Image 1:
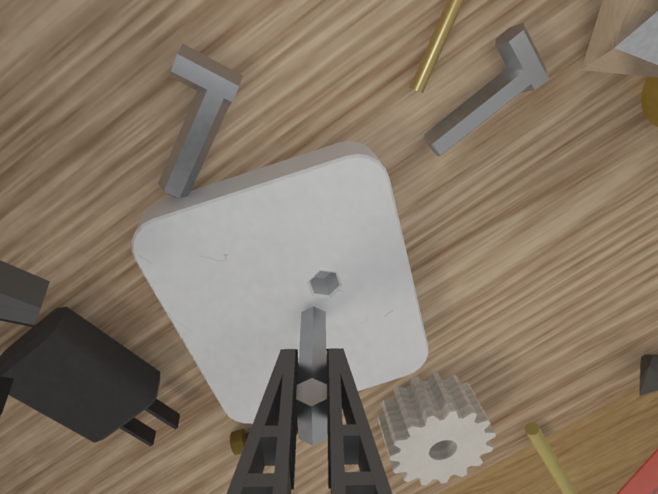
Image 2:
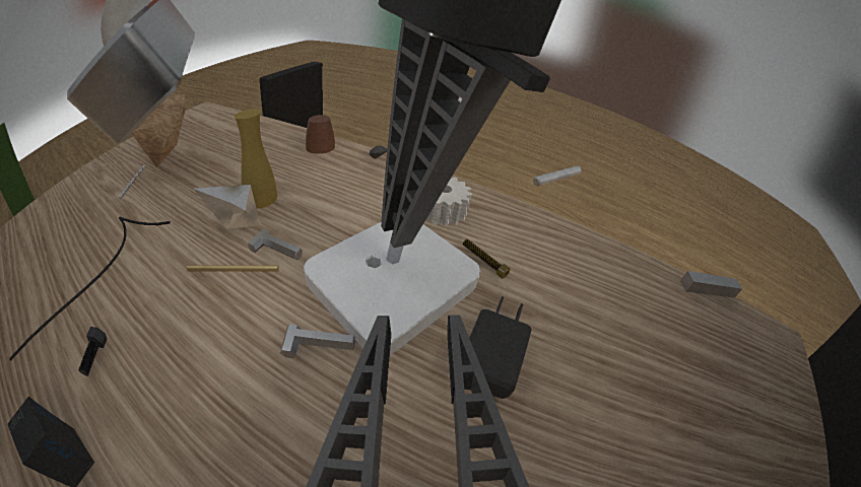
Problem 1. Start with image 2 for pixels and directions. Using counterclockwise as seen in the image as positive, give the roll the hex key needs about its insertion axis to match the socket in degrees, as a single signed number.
15.3
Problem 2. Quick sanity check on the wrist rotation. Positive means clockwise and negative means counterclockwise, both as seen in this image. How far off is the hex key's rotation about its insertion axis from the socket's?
15.3°
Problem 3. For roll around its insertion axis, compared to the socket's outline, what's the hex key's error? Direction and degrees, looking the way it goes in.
Clockwise 15.3°
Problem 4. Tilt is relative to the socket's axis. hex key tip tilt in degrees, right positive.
-7.1
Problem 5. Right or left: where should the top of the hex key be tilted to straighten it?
left
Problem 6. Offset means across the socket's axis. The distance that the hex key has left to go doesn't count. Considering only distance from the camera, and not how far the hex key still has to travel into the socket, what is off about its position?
It is too far from the camera
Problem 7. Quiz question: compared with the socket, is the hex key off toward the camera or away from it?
Away from it
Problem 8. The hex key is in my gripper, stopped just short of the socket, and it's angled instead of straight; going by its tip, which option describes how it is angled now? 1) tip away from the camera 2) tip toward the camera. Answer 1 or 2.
1
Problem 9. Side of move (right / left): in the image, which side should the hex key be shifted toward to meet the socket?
Left
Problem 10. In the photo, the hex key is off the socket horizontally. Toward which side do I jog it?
The left side
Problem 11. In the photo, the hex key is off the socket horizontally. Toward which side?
The right side
